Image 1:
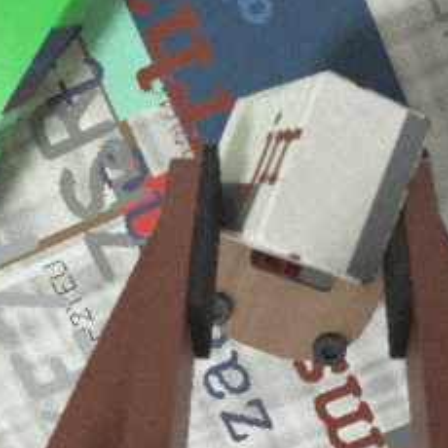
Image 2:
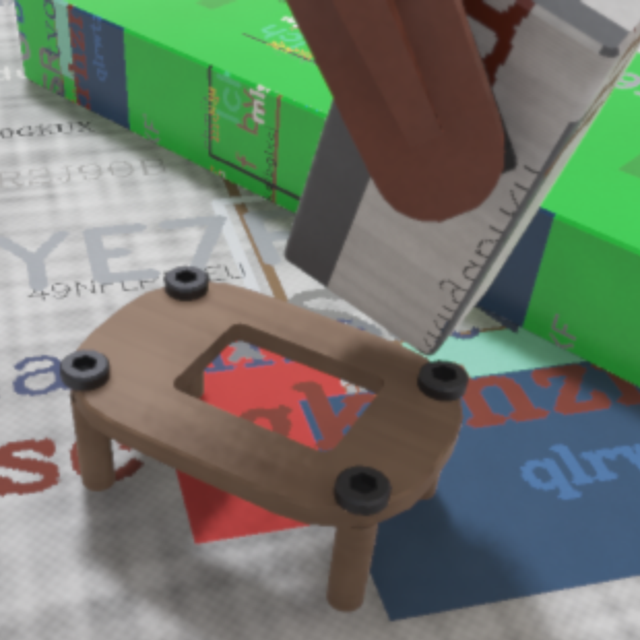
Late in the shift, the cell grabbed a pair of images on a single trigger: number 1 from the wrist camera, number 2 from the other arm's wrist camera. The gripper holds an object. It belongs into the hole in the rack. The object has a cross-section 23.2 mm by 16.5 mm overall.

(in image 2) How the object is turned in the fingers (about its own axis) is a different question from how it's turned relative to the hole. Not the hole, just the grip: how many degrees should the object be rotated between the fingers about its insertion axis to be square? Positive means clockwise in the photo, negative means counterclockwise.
-22°

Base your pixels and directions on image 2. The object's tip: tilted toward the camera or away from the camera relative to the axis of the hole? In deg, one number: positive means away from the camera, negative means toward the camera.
16

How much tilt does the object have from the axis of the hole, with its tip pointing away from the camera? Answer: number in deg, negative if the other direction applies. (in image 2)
16

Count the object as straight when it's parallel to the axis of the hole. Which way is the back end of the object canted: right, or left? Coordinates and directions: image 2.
It's canted right.

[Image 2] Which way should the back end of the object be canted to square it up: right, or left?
It should be canted left.

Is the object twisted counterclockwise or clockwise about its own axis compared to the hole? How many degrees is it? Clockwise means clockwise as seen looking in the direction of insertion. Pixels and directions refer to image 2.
clockwise, 3°

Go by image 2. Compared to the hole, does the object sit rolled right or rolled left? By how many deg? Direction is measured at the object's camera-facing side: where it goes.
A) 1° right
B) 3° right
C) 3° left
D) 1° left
C

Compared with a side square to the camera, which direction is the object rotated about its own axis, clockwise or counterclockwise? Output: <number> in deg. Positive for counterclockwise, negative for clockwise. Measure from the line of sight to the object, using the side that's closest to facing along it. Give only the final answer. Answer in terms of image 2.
-12

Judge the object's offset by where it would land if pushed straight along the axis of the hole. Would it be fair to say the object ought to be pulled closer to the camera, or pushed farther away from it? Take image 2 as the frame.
pulled

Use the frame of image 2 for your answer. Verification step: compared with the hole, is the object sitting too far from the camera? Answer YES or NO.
YES

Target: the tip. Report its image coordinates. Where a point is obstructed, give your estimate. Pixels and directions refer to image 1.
(256, 176)

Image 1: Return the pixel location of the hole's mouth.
(311, 223)

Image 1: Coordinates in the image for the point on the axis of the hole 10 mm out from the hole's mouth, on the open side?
(314, 238)

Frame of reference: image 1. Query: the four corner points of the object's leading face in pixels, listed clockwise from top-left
(240, 98), (319, 134), (273, 252), (191, 220)

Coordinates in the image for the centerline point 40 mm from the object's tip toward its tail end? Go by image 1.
(335, 178)

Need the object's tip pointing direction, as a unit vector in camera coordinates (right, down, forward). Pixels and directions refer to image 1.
[-0.30, -0.05, 0.95]

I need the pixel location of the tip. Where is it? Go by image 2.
(386, 271)

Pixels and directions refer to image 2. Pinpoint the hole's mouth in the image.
(279, 382)

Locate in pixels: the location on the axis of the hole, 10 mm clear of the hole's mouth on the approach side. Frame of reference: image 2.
(283, 320)

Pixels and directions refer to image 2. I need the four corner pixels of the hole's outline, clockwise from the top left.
(167, 386), (236, 320), (389, 379), (329, 454)

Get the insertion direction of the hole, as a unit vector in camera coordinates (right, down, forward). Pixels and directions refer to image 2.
[-0.03, 0.69, 0.72]

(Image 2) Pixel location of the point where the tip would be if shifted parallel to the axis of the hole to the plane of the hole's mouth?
(374, 347)

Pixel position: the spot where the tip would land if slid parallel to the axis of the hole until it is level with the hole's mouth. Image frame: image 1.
(256, 162)

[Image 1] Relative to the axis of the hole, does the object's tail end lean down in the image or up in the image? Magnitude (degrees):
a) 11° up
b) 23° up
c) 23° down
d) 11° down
a
